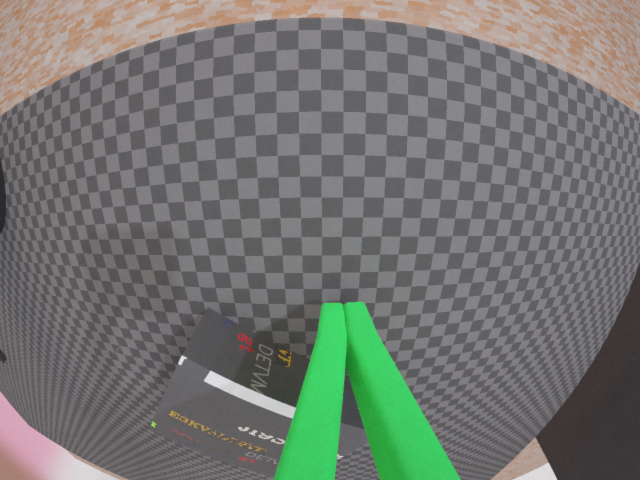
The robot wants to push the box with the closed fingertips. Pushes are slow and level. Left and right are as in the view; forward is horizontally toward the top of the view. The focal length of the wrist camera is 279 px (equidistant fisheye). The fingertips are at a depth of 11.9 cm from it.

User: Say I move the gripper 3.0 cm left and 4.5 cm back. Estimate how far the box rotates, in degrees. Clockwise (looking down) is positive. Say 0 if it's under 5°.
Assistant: 0

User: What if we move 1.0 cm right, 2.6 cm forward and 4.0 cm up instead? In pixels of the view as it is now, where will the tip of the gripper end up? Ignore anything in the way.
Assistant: [394, 336]

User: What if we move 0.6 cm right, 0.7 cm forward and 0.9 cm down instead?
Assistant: [354, 298]

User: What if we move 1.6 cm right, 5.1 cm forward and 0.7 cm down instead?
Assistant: [386, 205]

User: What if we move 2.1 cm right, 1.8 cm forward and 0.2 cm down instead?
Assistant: [392, 284]

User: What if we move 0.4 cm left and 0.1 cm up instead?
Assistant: [333, 324]
